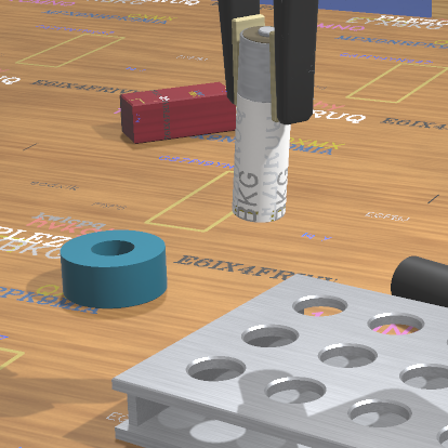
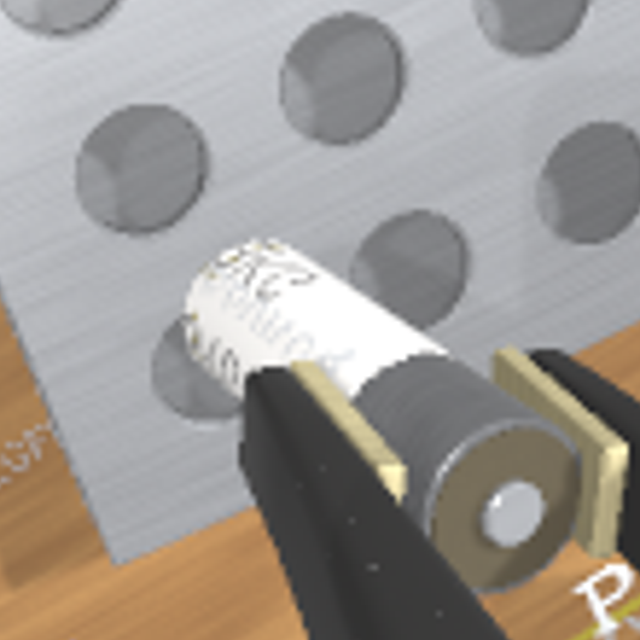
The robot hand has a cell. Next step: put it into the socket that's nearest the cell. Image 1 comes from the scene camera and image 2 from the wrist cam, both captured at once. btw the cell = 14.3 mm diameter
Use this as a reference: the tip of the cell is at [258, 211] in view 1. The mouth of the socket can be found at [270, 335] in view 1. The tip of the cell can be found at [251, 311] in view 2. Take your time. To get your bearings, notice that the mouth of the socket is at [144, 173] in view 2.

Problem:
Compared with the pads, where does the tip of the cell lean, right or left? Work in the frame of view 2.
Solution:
Left
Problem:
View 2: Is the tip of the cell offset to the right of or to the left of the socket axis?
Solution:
Right
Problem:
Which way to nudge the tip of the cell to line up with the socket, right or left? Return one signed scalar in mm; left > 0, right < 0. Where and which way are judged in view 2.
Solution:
2.2
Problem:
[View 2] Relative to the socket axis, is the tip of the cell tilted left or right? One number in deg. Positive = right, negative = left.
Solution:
-7
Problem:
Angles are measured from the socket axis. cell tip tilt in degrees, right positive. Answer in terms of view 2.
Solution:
-7
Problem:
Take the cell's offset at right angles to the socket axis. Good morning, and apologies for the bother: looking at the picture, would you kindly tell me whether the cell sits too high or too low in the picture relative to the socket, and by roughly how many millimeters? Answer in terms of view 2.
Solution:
Too low, by 3.8 mm
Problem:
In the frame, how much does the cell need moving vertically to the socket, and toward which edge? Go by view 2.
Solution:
3.8 mm, toward the top edge
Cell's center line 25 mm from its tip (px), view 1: [263, 125]
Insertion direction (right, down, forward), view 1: [0.03, 0.93, 0.36]
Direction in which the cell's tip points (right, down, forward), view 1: [-0.04, 0.89, 0.45]
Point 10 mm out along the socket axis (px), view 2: [164, 196]
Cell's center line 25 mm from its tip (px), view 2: [364, 398]
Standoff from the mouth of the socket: 37.8 mm
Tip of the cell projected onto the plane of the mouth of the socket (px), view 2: [161, 205]
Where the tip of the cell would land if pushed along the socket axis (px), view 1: [262, 341]
